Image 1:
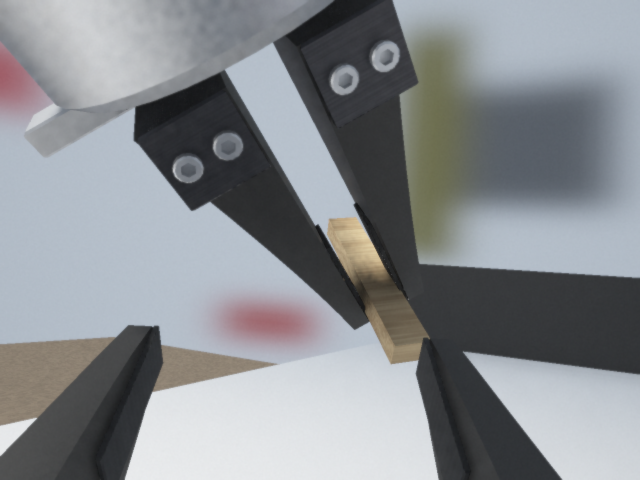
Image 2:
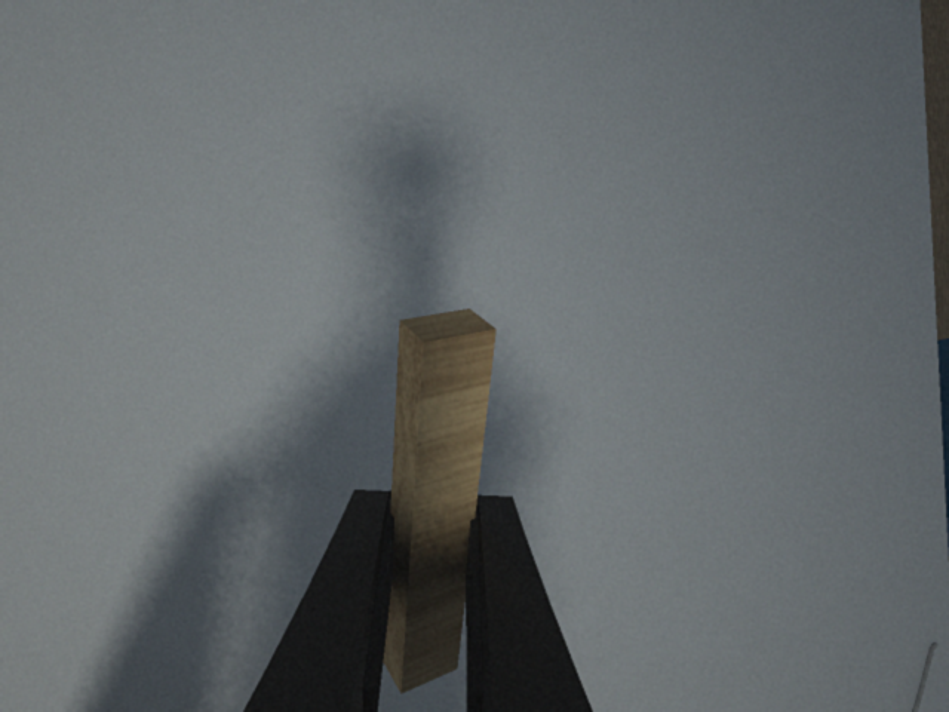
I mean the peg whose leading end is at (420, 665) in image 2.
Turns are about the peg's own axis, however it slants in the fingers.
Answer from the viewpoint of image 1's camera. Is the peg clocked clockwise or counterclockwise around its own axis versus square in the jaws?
Clockwise
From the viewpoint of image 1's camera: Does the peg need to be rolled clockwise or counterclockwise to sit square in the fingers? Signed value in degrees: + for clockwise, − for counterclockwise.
-30
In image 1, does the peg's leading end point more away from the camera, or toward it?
Toward
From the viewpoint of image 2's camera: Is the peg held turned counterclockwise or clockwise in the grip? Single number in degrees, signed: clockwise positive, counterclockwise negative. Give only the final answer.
-30
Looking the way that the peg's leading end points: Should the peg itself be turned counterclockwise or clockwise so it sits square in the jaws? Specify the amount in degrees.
30 degrees clockwise
